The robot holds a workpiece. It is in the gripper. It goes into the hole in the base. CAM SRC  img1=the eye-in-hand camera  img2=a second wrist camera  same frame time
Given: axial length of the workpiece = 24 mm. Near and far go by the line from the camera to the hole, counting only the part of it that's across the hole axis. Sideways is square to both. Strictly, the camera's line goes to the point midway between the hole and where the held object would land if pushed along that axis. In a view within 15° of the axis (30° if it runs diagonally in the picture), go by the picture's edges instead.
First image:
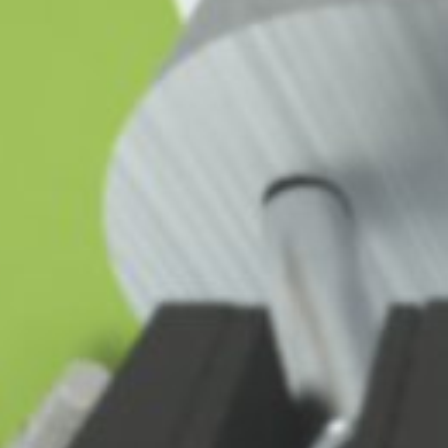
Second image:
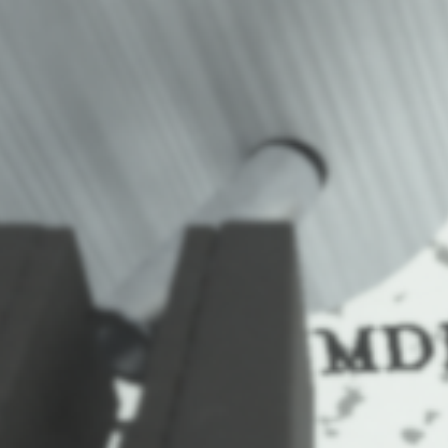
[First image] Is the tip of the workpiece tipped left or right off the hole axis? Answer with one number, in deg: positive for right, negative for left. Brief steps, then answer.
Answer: Tip at [303, 221]
20 mm back along its center line: [349, 408]
If it were straight, that would be at [234, 412]
The difference has a component of 107.2 px right
At about 15.06 px/mm, that's 107.2 / 15.06 = 7.1 mm
Its rear end leans asin(7.1 / 20) = 21° that way, so its tip points left
So: -21
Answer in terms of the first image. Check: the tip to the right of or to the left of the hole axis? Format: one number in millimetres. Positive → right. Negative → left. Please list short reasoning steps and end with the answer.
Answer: Tip at [303, 221], hole at [306, 209]
Gap along the axis ≈ 1.4 mm
Pushed straight in, it lands at [307, 209]
Its miss has a component of 0.6 px right
Scale that way ≈ 12.8 px/mm
Offset = 0.6 / 12.8 = 0.0 mm
So: 0.0
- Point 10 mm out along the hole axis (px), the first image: [276, 295]
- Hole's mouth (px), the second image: [287, 171]
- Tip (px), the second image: [285, 180]
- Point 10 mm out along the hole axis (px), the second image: [273, 243]
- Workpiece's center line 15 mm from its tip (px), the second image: [191, 278]
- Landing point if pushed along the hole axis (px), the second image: [286, 171]
